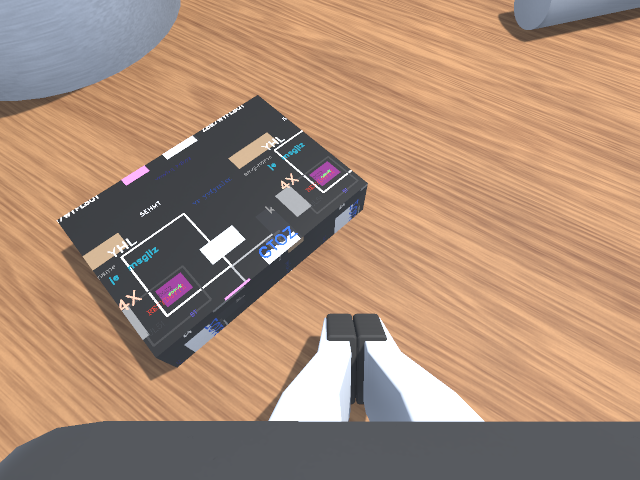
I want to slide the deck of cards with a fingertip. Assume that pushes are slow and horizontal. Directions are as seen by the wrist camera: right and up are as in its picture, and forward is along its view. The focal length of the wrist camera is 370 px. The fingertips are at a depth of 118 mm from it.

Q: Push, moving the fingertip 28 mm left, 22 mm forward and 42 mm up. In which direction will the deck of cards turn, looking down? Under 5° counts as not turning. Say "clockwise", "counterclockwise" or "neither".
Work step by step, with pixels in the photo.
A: The push goes from (351, 344) to (273, 218).
In the photo, it goes mostly up.
The center of mass is at (222, 214).
The push's line passes right of the center of mass.
Pushing up, right of the center of mass, turns it counterclockwise.
Answer: counterclockwise

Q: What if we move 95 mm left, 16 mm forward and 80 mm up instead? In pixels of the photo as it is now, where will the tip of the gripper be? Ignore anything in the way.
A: (86, 111)
